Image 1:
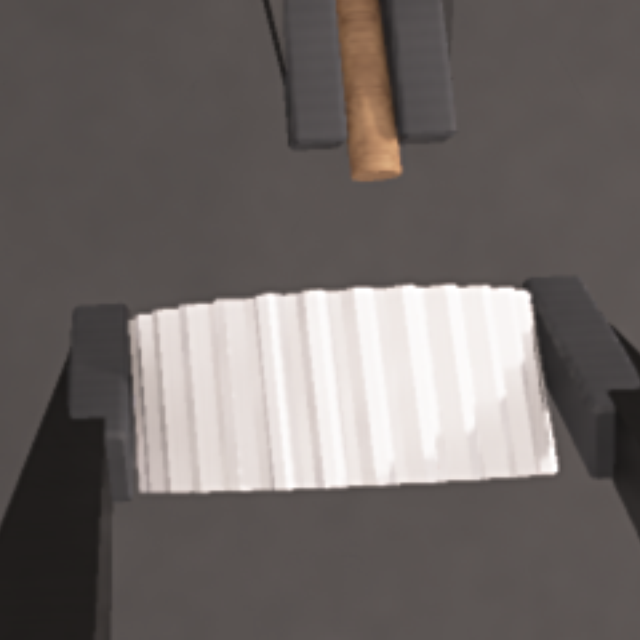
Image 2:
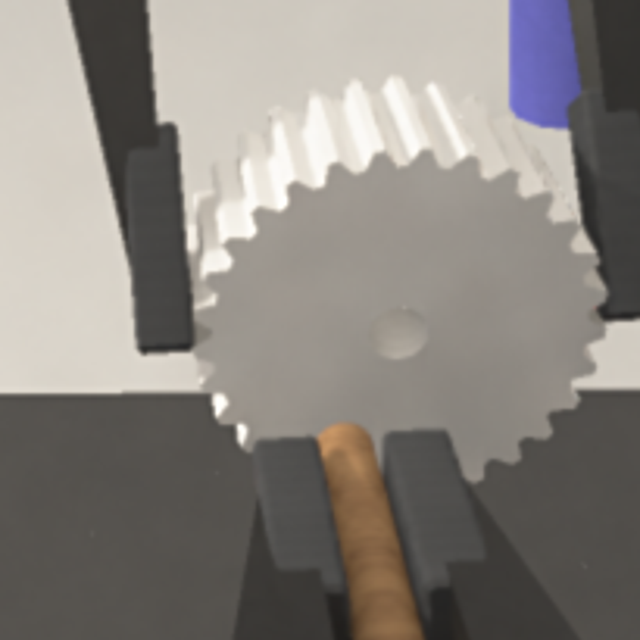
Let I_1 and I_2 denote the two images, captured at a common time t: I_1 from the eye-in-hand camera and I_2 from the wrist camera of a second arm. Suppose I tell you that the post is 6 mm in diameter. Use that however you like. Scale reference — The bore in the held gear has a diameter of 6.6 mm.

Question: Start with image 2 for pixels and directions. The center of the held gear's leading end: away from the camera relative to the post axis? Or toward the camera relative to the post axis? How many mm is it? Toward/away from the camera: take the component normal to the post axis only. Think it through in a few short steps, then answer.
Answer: Image 2: leading end at (398, 333), post at (343, 446)
Image 1: leading end at (323, 311), post at (376, 176)
Let g be the gap along the axis, d the offset away from image 2's camera, and s the offset to the right in image 2
s ≈ 8.7 mm
In image 2 it looks 10.8 mm out along the axis: 0.61 g - 0.79 d + 0.03 s = 10.8
In image 1 it looks 14.9 mm out along the axis: 0.98 g + 0.17 d - 0.06 s = 14.9
Solving: g = 15.9 mm, d = -1.0 mm
Answer: 1.0 mm toward

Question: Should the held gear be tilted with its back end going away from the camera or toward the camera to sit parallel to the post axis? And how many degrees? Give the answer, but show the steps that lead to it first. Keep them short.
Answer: Leading end at (398, 333)
10 mm back along its center line: (383, 286)
If it were straight, that would be at (383, 286)
The difference has a component of 0.0 px away from the camera
At about 7.35 px/mm, that's 0.0 / 7.35 = 0.0 mm
Its back end leans asin(0.0 / 10) = 0° that way
Answer: 0°

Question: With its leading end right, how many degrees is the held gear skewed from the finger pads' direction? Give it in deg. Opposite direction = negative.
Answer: 0
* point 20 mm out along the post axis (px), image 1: (397, 345)
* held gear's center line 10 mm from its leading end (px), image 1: (333, 400)
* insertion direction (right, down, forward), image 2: [-0.02, 0.42, -0.91]
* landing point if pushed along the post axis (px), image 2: (425, 418)
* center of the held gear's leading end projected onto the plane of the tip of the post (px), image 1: (309, 176)

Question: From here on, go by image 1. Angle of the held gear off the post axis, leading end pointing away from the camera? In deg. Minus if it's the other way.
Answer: 0

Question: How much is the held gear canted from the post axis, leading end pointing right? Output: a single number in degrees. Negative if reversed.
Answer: 0
